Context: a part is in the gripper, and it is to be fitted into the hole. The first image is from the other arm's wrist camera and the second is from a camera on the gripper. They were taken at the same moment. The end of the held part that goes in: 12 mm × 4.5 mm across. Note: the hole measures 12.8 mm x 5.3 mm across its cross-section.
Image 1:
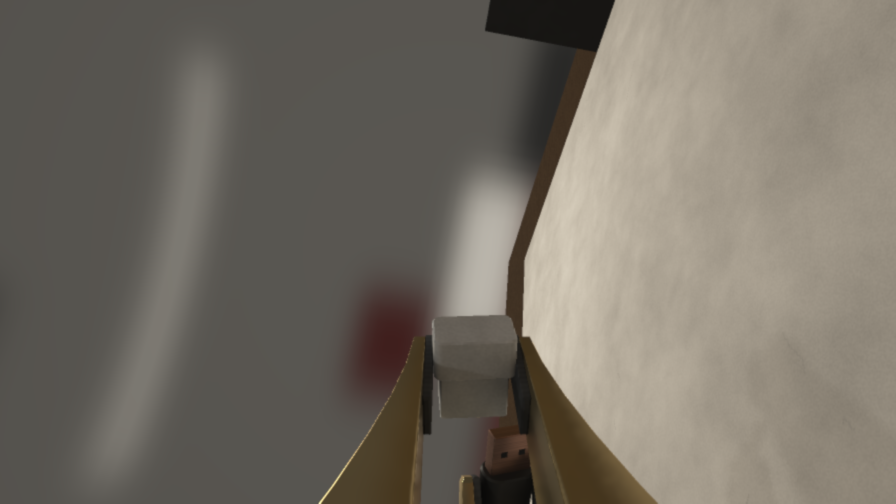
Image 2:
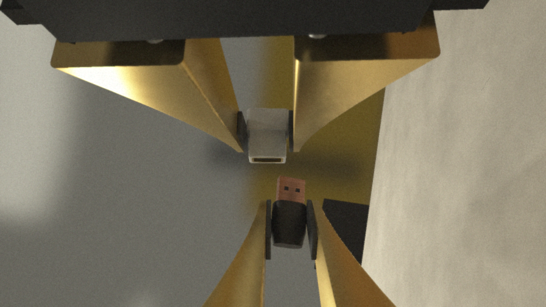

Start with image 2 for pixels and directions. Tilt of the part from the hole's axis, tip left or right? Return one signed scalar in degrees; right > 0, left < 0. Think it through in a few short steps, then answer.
Tip at [291, 179]
30 mm back along its center line: [287, 245]
If it were straight, that would be at [291, 247]
The difference has a component of 4.7 px left
At about 2.37 px/mm, that's 4.7 / 2.37 = 2.0 mm
Its back end leans asin(2.0 / 30) = 4° that way, so its tip points right
Answer: 4
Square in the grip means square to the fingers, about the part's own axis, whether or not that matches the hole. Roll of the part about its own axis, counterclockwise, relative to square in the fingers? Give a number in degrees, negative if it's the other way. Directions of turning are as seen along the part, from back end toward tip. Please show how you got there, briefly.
Across its tip, its midline runs from [278, 176] to [303, 181]
Square in the fingers, that would run from [278, 178] to [304, 180]
So it's rolled about 16° clockwise
Answer: -16
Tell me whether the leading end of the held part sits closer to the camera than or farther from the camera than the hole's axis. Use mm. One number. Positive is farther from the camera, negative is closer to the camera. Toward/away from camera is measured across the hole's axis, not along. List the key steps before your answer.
Image 2: tip at [291, 179], hole at [267, 160]
Image 1: tip at [511, 430], hole at [471, 405]
Let g be the gap along the axis, d the offset away from image 2's camera, and s the offset to the right in image 2
s ≈ 11.0 mm
In image 2 it looks 8.6 mm out along the axis: 0.95 g + 0.32 d - 0.01 s = 8.6
In image 1 it looks 6.0 mm out along the axis: 0.76 g - 0.64 d - 0.06 s = 6.0
Solving: g = 9.1 mm, d = 0.3 mm
Answer: 0.3
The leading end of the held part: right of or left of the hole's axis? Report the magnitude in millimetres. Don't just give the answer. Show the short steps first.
Tip at [291, 179], hole at [267, 160]
Gap along the axis ≈ 9.1 mm
Pushed straight in, it lands at [291, 160]
Its miss has a component of 23.5 px right
Scale that way ≈ 2.14 px/mm
Offset = 23.5 / 2.14 = 11.0 mm
Answer: 11.0 mm right
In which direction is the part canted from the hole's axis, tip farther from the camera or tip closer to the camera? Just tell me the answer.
Farther
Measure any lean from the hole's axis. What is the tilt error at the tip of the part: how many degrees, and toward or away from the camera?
7° away from the camera
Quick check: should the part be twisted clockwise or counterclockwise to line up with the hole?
counterclockwise
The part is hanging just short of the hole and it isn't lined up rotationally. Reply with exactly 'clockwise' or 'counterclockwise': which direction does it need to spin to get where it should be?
counterclockwise
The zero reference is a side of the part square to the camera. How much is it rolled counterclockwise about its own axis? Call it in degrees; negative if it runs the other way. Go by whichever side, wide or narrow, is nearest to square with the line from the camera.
-17
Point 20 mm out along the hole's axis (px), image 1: [470, 462]
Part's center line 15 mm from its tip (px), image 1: [506, 476]
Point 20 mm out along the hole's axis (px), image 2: [266, 202]
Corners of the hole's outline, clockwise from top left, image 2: [253, 158], [281, 158], [280, 161], [254, 161]
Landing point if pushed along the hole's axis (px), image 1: [513, 403]
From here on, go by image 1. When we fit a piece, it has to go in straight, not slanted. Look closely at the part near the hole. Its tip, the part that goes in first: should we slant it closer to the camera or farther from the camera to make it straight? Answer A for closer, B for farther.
A
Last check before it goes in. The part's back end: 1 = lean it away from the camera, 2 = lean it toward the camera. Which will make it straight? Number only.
1
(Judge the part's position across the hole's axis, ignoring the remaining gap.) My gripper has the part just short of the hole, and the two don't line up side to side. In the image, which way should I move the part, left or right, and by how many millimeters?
Left, 10.8 mm
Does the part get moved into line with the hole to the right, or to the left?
left
